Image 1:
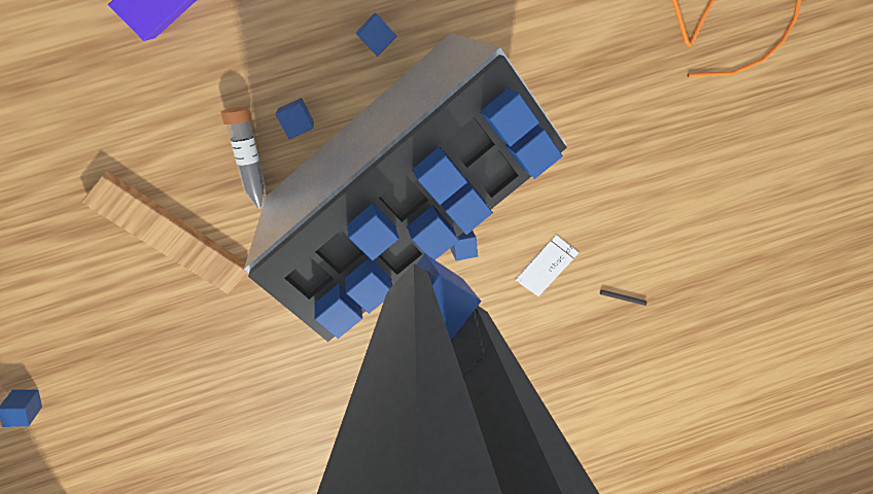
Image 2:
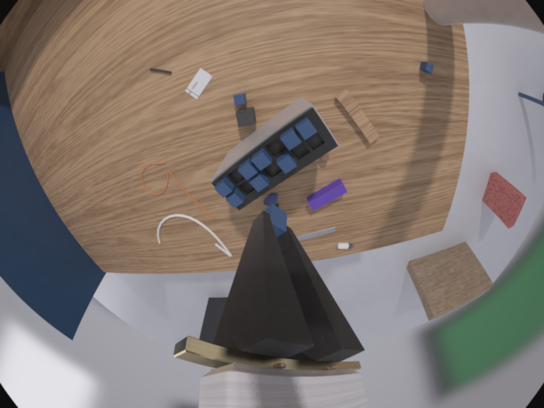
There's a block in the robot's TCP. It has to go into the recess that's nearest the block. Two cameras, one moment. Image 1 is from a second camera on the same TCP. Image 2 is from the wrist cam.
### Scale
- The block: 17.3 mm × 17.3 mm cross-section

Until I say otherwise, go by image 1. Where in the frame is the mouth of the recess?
(403, 199)

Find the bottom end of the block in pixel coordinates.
(429, 285)

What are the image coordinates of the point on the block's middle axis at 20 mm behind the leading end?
(443, 308)

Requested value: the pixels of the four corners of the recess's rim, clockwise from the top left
(378, 197), (406, 174), (428, 200), (401, 222)

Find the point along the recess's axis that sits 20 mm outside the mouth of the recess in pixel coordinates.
(409, 213)

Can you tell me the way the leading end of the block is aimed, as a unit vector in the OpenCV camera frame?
[-0.23, -0.29, 0.93]

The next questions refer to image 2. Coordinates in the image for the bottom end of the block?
(273, 213)

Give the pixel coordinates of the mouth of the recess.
(272, 169)

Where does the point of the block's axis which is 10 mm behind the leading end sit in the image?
(272, 221)

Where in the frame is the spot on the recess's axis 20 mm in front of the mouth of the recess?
(272, 176)

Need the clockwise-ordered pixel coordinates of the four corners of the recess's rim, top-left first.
(262, 168), (274, 160), (282, 170), (271, 178)

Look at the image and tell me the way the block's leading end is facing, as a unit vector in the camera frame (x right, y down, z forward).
[0.08, -0.68, 0.73]

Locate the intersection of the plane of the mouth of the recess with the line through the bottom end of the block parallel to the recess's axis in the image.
(275, 170)

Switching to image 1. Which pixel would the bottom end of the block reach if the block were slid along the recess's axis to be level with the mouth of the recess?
(398, 197)

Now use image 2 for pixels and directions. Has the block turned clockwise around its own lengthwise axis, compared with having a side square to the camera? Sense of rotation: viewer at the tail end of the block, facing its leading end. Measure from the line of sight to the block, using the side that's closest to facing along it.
Yes

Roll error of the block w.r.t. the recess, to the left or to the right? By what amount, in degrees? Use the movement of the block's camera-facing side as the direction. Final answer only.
Left, 12 deg

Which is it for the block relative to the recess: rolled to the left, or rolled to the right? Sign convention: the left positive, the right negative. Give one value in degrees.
12

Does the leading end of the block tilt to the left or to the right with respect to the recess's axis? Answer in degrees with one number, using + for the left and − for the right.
-3

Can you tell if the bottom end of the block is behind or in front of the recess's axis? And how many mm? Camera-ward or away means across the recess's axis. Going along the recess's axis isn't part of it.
Behind, 0.8 mm

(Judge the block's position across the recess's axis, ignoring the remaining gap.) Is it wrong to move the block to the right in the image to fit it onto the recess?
Yes

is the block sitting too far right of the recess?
yes

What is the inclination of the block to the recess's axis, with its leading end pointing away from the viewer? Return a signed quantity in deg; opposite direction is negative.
-8

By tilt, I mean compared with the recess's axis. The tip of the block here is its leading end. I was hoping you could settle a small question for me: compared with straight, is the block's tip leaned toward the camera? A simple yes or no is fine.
Yes
